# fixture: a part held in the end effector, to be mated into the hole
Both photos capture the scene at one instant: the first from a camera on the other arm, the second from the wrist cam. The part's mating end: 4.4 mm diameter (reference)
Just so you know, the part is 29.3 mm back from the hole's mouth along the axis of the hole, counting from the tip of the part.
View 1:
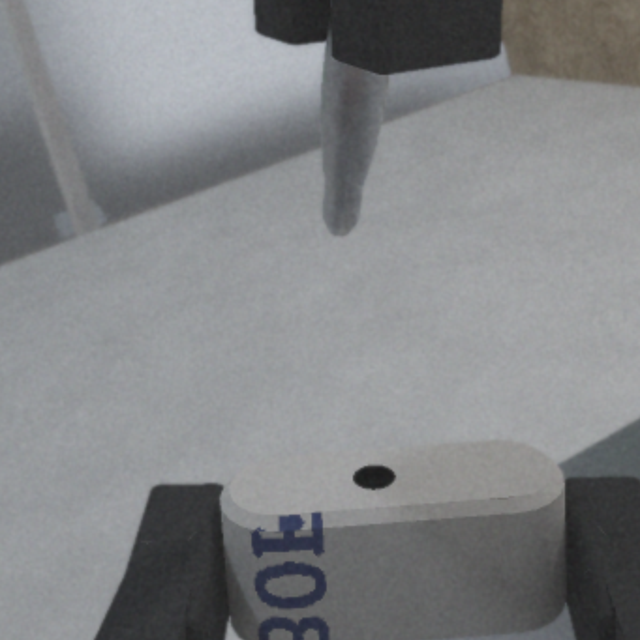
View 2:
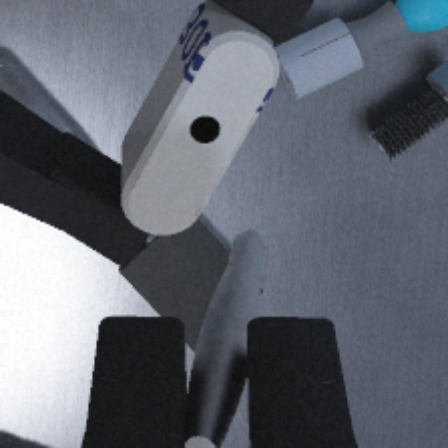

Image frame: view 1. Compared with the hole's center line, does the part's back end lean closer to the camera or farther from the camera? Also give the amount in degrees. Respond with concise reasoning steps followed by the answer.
If it were straight, the part would be seen about 71° from end-on
It's seen about 58° from end-on
Its back end leans 71 - 58 = 13° closer to the camera, so its tip points farther from the camera
Answer: Closer, 13 degrees
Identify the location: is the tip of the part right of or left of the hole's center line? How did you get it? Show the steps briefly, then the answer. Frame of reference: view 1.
Tip at [339, 230], hole at [374, 477]
Gap along the axis ≈ 29.3 mm
Pushed straight in, it lands at [352, 463]
Its miss has a component of 21.3 px left
Scale that way ≈ 8.44 px/mm
Offset = 21.3 / 8.44 = 2.5 mm
Answer: Left
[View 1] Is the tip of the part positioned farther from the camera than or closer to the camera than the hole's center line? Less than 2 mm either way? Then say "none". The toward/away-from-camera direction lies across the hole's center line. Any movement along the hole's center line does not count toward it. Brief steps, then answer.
View 1: tip at [339, 230], hole at [374, 477]
View 2: tip at [251, 237], hole at [205, 129]
Let g be the gap along the axis, d the offset away from view 1's camera, and s the offset to the right in view 1
s ≈ -2.5 mm
In view 1 it looks 26.3 mm out along the axis: 0.84 g + 0.54 d + 0.01 s = 26.3
In view 2 it looks 3.9 mm across the axis (right is positive): 0.78 d - 0.62 s = 3.9
Solving: g = 29.4 mm, d = 3.0 mm
Answer: Farther
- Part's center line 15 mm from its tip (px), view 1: [351, 113]
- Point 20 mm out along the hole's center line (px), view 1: [365, 315]
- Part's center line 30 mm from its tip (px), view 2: [210, 408]
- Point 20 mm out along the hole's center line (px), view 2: [216, 202]
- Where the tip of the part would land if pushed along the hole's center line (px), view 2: [228, 125]
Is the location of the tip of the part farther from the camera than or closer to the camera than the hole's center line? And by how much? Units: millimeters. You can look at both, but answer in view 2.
Closer, 0.1 mm
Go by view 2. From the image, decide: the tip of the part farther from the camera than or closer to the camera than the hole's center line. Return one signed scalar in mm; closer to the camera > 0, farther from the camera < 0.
0.1
